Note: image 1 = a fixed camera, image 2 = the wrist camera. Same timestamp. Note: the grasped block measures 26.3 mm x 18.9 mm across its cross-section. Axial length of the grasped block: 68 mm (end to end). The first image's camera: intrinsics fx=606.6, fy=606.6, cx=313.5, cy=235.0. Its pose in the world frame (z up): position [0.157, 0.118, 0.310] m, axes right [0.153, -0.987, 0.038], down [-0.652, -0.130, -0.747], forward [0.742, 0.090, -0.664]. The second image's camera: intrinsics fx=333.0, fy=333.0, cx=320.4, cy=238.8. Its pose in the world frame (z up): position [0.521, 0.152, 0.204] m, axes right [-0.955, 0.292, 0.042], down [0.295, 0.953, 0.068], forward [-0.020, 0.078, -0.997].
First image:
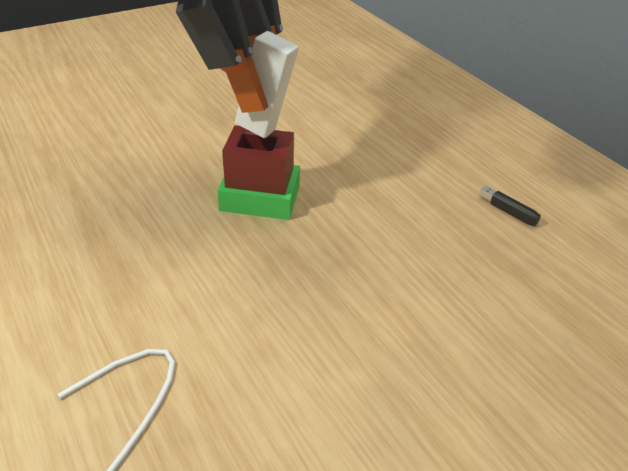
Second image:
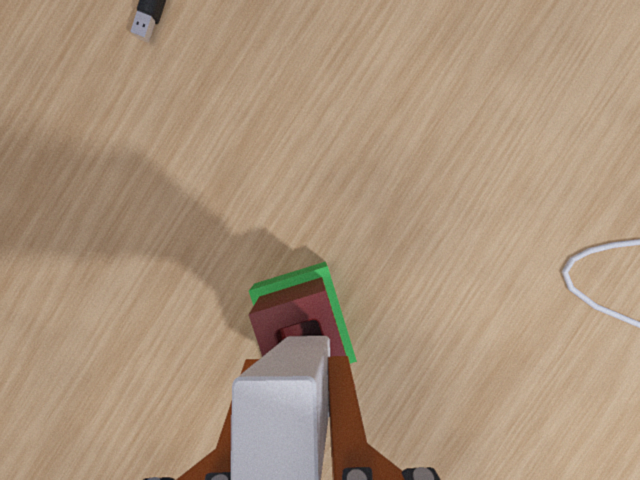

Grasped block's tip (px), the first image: [255, 126]
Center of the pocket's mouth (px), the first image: [257, 141]
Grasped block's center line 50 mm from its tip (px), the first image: [271, 66]
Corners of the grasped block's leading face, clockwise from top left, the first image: [235, 123], [246, 114], [274, 129], [264, 138]
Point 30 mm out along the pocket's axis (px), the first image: [256, 106]
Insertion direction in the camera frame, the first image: [-0.04, 0.75, 0.66]
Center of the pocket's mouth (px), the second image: [304, 353]
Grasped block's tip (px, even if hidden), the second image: [307, 368]
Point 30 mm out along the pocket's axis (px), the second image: [304, 386]
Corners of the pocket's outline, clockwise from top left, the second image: [274, 331], [317, 318], [334, 374], [292, 387]
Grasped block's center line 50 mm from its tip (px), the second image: [287, 411]
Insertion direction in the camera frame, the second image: [-0.04, -0.07, 1.00]
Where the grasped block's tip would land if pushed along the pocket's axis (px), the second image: [307, 354]
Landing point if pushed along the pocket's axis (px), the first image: [255, 142]

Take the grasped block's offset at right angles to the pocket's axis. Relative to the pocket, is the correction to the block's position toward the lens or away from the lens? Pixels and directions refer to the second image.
Toward the lens

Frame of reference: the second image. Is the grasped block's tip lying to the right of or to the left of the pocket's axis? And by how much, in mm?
Right, 1 mm

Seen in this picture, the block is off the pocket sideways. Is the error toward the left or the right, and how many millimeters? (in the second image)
Toward the right, 1 mm

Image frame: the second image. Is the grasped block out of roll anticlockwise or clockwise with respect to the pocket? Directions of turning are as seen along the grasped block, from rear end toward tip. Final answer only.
Clockwise

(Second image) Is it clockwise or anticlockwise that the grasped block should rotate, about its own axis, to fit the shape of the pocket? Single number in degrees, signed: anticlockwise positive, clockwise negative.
15.3

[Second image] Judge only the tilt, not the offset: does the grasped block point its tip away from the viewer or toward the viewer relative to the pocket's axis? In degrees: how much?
Away, 12.8°

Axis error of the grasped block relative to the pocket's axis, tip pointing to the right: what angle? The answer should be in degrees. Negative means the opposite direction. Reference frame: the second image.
6.4

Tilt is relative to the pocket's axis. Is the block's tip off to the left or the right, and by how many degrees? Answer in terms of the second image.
The right, 6.4°
